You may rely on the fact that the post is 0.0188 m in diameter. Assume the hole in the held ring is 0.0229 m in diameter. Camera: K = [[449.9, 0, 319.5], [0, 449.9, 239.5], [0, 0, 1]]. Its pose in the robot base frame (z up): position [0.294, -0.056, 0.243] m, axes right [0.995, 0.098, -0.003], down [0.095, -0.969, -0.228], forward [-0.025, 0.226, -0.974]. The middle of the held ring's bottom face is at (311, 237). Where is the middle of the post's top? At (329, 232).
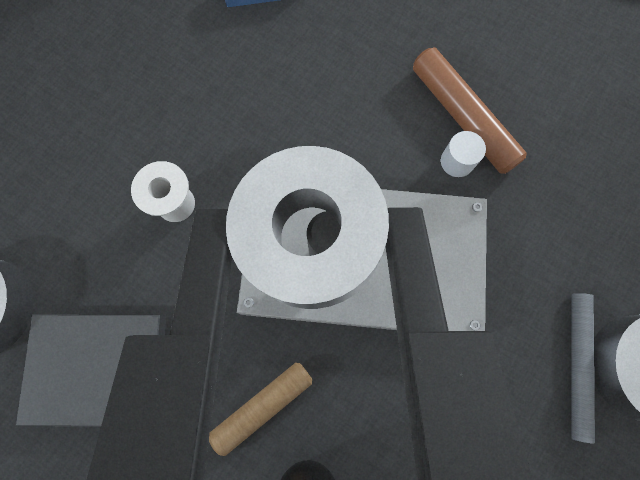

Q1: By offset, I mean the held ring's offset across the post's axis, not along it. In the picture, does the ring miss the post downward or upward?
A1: It misses downward in the picture.

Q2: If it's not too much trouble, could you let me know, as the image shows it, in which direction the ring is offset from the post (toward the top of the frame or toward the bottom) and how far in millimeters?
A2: Toward the bottom of the frame, 4.5 mm

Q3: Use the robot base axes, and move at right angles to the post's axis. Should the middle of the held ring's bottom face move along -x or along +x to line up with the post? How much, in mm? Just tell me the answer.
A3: +x, 6.6 mm

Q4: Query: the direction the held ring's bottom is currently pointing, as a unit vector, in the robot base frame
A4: [0.05, 0.01, -1.00]

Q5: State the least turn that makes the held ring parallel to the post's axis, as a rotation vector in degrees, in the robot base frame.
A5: [-1, 3, 0]

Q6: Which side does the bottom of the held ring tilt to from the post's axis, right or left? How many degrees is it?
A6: Right, 3°

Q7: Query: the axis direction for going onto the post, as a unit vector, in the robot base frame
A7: [0.00, 0.00, -1.00]

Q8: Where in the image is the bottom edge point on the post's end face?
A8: (330, 250)

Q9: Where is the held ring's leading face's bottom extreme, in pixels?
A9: (311, 308)

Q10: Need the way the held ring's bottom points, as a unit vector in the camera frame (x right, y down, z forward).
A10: [0.06, 0.22, 0.97]

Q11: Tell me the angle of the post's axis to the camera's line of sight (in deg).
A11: 14°

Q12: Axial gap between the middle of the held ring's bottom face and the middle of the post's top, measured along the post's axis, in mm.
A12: Unclear when looking along the axis: probably 3 to 22 mm. A look from the side would settle it.

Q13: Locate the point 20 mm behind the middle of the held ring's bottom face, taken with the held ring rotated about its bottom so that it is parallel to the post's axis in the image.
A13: (310, 222)

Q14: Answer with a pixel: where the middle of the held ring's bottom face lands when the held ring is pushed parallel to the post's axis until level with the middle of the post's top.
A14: (312, 243)
